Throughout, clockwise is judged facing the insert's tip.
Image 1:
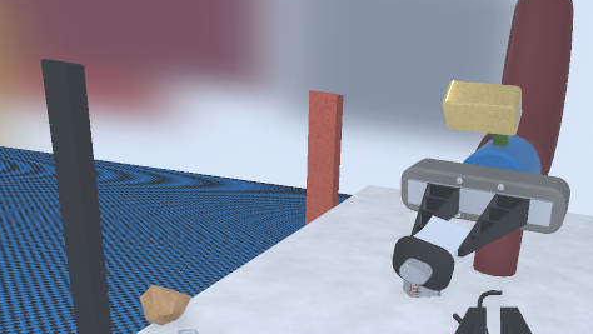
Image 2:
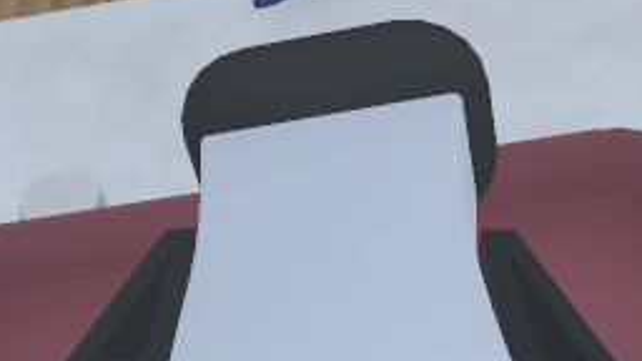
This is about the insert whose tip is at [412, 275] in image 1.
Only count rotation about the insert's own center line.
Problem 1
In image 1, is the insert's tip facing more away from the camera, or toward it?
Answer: toward
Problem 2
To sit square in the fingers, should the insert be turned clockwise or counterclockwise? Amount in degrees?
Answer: 11° counterclockwise
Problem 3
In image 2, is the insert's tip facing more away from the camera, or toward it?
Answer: away
